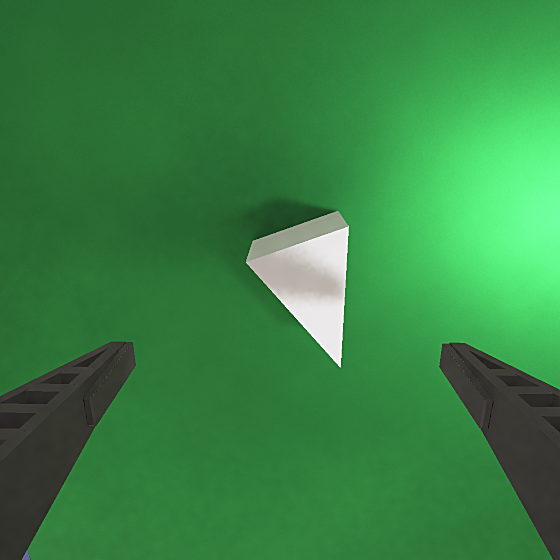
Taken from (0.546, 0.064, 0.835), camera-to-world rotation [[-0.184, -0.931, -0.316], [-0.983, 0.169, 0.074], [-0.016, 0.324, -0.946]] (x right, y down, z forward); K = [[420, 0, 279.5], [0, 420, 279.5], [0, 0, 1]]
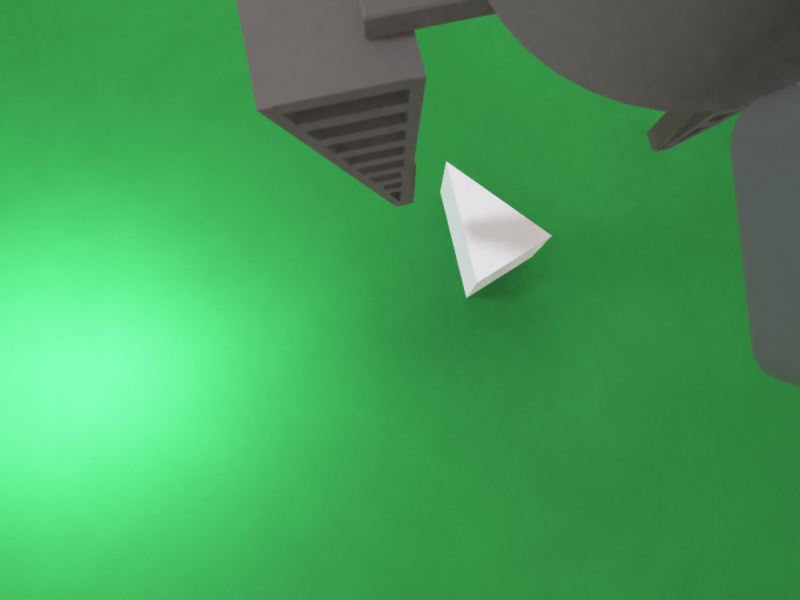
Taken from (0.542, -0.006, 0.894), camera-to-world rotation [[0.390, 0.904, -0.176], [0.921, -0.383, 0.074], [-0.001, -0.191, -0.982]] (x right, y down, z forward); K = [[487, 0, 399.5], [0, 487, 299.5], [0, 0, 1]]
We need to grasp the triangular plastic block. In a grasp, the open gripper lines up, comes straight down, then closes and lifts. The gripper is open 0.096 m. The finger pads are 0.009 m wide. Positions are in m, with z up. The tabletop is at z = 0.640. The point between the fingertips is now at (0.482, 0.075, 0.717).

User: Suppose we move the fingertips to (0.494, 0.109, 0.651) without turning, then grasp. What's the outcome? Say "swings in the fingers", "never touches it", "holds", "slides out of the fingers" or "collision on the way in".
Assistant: collision on the way in
